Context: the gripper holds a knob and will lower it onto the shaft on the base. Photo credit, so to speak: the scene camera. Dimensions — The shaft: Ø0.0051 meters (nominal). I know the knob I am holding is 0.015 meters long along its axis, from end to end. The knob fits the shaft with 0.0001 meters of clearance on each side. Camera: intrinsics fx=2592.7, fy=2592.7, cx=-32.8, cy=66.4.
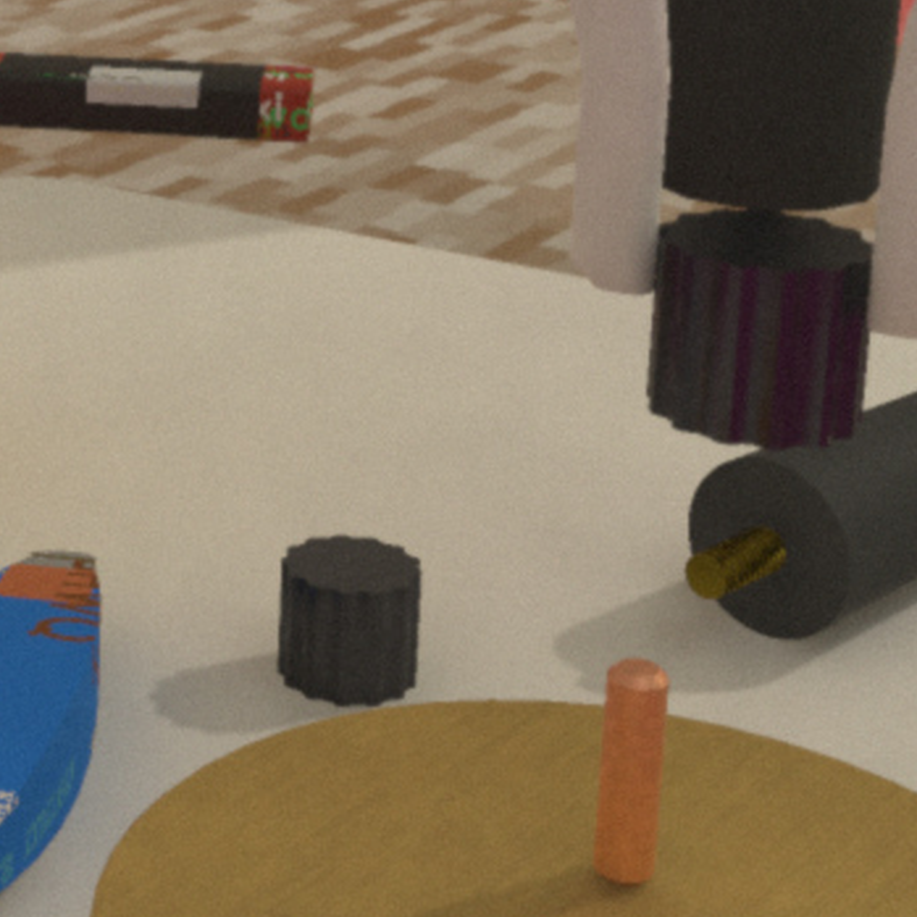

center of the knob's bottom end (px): (752, 411)
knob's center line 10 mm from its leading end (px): (762, 294)
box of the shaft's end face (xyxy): [617, 658, 660, 677]
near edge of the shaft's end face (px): (637, 676)
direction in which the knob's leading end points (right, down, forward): [-0.01, 0.97, 0.24]
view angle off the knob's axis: 70°
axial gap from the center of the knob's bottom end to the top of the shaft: 24.0 mm
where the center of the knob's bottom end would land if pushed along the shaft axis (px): (729, 679)
